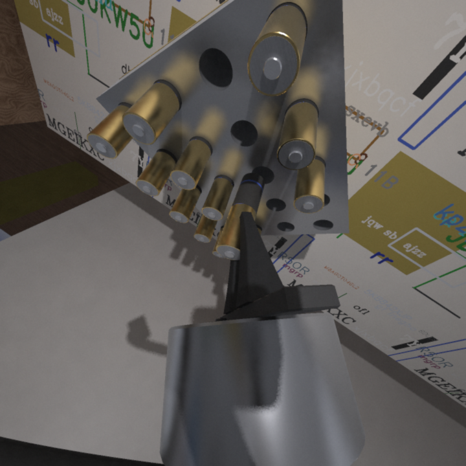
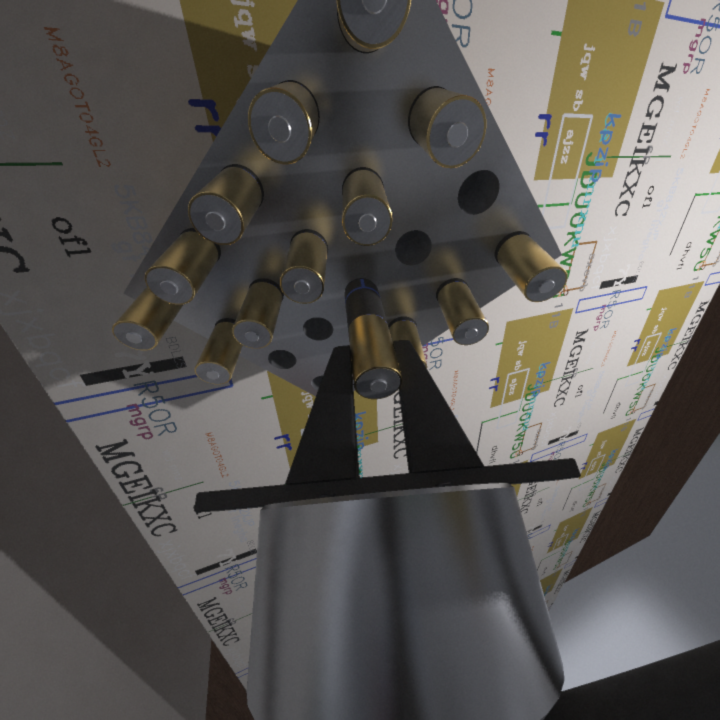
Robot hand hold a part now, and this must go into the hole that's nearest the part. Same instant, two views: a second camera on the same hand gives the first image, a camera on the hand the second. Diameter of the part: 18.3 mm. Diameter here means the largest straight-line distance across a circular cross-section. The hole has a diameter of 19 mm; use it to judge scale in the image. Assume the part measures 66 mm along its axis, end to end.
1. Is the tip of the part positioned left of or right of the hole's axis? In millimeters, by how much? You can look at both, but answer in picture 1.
Left, 5.9 mm
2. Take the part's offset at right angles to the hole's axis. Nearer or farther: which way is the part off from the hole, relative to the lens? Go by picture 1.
Nearer
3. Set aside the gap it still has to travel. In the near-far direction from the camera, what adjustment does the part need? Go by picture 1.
Move it farther from the camera.
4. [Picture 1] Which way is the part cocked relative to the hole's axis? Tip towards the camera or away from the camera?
Away
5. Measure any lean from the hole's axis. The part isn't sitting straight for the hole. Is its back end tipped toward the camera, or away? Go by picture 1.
Toward
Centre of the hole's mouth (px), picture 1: [262, 175]
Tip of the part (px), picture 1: [253, 182]
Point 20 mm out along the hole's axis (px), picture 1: [258, 193]
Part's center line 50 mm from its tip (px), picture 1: [236, 233]
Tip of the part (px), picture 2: [361, 294]
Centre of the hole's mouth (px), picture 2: [361, 292]
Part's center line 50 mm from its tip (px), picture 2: [373, 357]
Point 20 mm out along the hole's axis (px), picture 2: [362, 313]
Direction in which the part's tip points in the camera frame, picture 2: [-0.11, -0.66, 0.74]
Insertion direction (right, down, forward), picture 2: [-0.06, -0.70, 0.71]
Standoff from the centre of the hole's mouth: 10.4 mm
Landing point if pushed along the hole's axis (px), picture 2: [360, 283]
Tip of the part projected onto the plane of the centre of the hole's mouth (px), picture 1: [255, 172]
